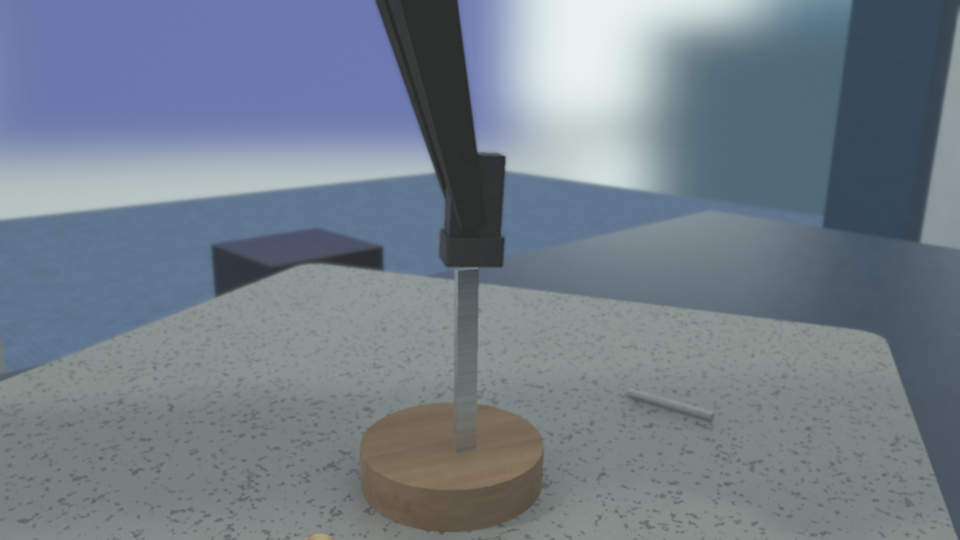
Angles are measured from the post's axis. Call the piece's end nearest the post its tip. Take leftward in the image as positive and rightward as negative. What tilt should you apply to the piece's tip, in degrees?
-2°
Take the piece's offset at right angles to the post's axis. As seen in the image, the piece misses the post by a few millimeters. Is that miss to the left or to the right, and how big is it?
To the right, 1 mm
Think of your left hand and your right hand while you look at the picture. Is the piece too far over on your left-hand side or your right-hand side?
It's too far over on the right-hand side.
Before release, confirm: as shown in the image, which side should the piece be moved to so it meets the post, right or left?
Left
